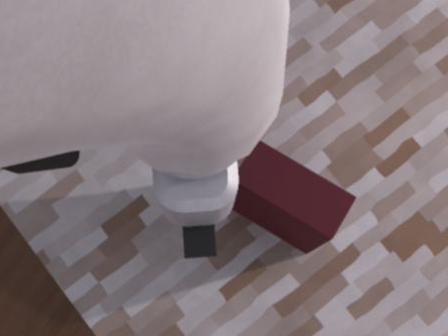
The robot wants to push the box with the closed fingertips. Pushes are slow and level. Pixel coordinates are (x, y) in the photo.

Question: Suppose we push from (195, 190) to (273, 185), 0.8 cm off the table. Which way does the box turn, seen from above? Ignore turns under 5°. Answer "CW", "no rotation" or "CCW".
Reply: CW
